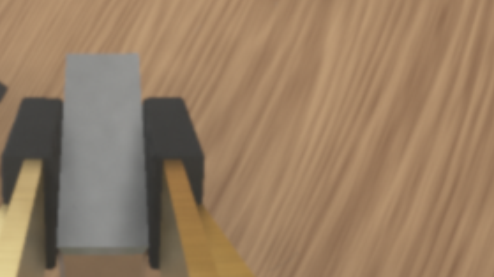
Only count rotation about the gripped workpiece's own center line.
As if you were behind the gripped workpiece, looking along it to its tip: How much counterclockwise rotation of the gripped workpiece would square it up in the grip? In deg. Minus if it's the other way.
0.0
